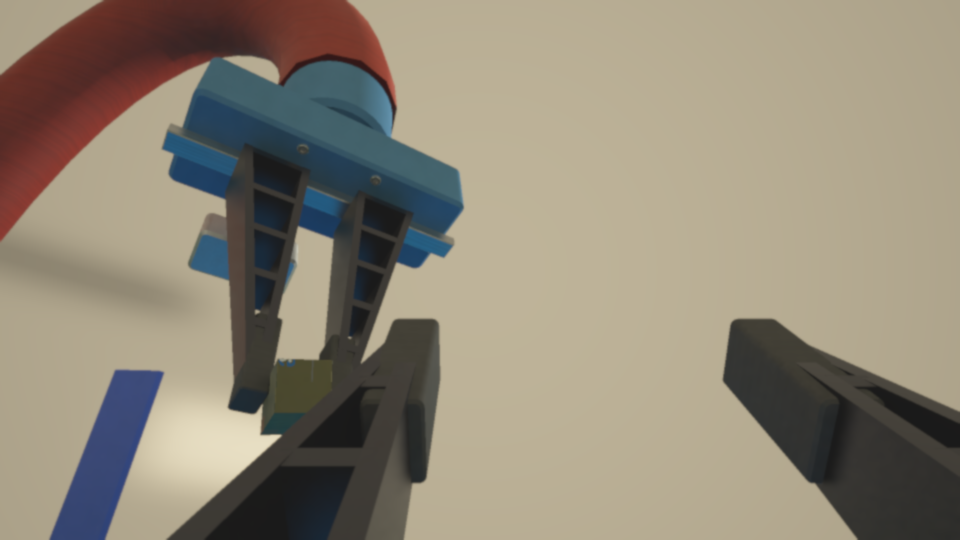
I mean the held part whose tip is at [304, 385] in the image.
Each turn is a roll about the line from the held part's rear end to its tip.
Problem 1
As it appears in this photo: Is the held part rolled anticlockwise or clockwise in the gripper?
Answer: anticlockwise
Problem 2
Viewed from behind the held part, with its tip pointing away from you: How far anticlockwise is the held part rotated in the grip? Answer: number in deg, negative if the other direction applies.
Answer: -11
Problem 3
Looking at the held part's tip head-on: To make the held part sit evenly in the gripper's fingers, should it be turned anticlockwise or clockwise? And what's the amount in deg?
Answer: 11 deg clockwise
